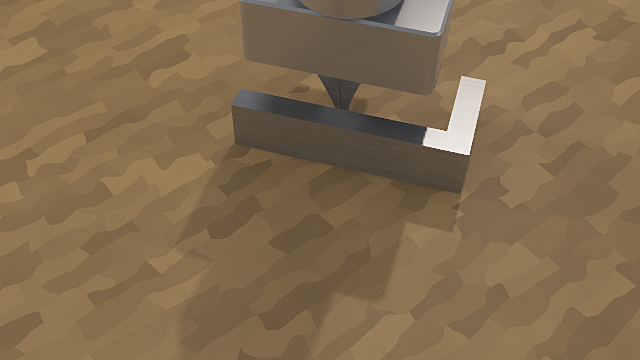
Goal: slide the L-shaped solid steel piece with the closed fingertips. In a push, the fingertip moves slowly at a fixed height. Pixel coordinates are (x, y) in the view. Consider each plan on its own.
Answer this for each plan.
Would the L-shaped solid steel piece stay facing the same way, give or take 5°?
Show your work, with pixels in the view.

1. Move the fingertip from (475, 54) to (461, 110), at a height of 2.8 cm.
Center of mass: (379, 136)
Looking along the push, its line passes 4.3 cm left of the center of mass.
Pushing on the left turns it clockwise.
Answer: No.

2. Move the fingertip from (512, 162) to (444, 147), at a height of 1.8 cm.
Center of mass: (379, 136)
The line of the push goes through the center of mass.
That leaves almost no lever to turn it.
Answer: Yes.

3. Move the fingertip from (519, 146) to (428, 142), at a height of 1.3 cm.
Center of mass: (379, 136)
The line of the push goes through the center of mass.
That leaves almost no lever to turn it.
Answer: Yes.
